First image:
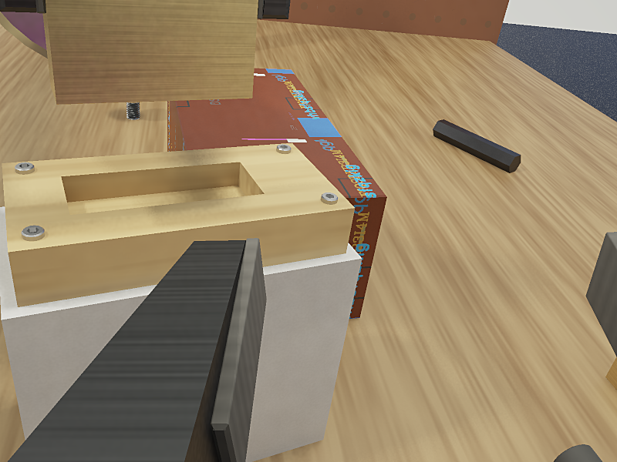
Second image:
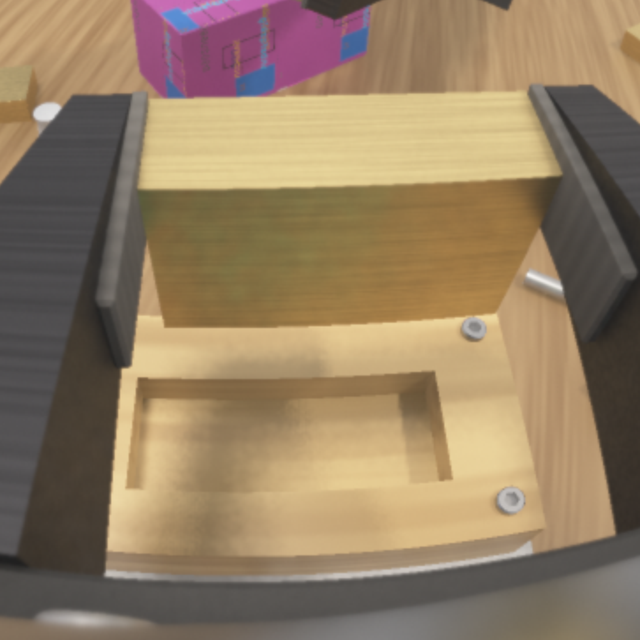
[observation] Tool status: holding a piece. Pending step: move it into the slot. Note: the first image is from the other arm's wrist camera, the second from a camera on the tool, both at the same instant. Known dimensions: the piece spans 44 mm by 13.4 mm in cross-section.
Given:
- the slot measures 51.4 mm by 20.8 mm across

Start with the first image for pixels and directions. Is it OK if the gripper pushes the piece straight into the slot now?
Not yet. Swing the piece's top 3° to the near side, pivoting on its bottom. Shift the piece 0.0098 m to the far side. Then slide it straight in.
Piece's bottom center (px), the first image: (154, 92)
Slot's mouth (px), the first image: (164, 185)
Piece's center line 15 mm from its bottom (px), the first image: (153, 26)
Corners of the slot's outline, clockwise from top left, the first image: (61, 176), (240, 161), (264, 193), (69, 214)
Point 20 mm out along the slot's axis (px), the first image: (164, 117)
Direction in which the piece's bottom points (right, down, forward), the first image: [-0.11, 0.87, 0.48]
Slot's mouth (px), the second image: (289, 433)
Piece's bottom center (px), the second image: (330, 282)
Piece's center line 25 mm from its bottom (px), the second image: (350, 156)
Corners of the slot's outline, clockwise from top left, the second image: (137, 377), (434, 370), (453, 479), (125, 488)
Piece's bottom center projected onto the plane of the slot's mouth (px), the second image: (314, 384)
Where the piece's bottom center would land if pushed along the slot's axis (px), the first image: (156, 202)
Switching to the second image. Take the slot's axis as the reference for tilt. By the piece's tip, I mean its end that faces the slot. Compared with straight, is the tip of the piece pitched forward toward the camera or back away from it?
The tip is pitched back away from the camera.
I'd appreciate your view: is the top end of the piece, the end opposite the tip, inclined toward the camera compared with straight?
Yes
